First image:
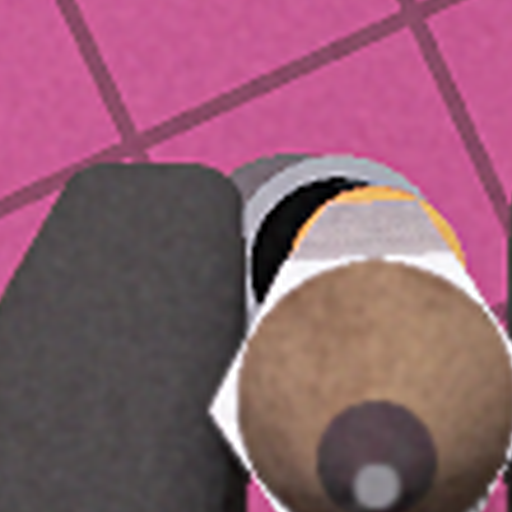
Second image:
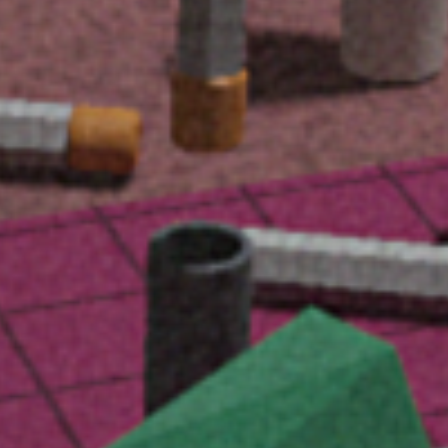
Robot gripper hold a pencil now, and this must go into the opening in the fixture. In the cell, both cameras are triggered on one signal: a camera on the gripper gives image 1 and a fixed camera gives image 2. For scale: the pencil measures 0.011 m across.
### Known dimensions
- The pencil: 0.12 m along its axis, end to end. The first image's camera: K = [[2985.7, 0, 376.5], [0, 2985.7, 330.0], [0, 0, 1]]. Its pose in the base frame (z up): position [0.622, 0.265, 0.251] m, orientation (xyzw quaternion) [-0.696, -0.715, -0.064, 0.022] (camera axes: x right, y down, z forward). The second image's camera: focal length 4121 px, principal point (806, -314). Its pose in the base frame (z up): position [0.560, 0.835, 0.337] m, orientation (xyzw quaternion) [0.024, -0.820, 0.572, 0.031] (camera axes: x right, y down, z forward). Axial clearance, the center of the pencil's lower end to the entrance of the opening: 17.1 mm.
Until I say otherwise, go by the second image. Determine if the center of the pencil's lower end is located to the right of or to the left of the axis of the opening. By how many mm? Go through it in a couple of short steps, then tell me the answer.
Leading end at (206, 144), opening at (200, 245)
Gap along the axis ≈ 17.1 mm
Pushed straight in, it lands at (203, 247)
Its miss has a component of 2.8 px to the right
Scale that way ≈ 6.79 px/mm
Offset = 2.8 / 6.79 = 0.4 mm
=> 0.4 mm right
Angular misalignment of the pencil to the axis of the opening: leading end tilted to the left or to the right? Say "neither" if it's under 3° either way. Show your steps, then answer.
Leading end at (206, 144)
10 mm back along its center line: (209, 79)
If it were straight, that would be at (208, 83)
The difference has a component of 0.6 px to the right
At about 6.89 px/mm, that's 0.6 / 6.89 = 0.1 mm
Its rear end leans asin(0.1 / 10) = 1° that way, so its leading end points to the left
=> neither
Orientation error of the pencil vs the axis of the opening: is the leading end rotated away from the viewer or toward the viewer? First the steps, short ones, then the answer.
Leading end at (206, 144)
10 mm back along its center line: (209, 79)
If it were straight, that would be at (208, 83)
The difference has a component of 3.6 px away from the viewer
At about 3.01 px/mm, that's 3.6 / 3.01 = 1.2 mm
Its rear end leans asin(1.2 / 10) = 7° that way, so its leading end points toward the viewer
=> Toward
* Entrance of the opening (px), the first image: (338, 266)
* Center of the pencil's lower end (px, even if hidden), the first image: (376, 270)
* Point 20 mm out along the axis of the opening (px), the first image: (372, 279)
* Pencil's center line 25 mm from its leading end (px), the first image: (376, 290)
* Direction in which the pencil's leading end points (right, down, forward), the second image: [-0.07, 0.97, 0.23]
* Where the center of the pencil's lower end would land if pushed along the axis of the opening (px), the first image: (347, 260)
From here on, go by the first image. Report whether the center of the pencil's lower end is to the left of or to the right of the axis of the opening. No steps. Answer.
Right
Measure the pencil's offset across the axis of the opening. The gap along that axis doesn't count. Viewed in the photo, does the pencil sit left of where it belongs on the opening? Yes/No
No
